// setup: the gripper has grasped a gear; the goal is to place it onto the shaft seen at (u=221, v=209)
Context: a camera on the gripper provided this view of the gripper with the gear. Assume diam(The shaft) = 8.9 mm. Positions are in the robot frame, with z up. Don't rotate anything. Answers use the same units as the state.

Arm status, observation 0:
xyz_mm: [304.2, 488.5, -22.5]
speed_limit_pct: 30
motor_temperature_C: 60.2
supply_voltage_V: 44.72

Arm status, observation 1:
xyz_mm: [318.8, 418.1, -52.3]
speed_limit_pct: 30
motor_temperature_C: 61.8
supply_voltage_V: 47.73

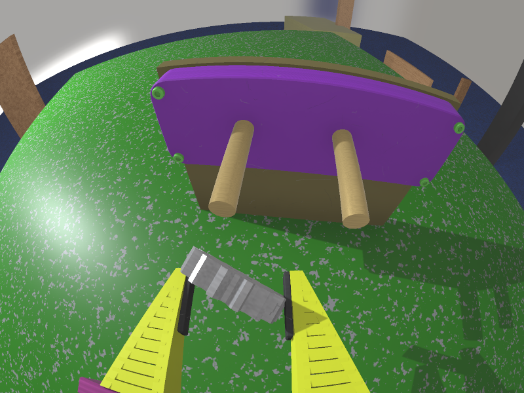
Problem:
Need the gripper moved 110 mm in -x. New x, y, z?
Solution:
[208.8, 418.1, -52.3]

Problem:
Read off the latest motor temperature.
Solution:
61.8 C

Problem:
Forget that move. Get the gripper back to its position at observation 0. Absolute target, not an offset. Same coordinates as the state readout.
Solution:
[304.2, 488.5, -22.5]
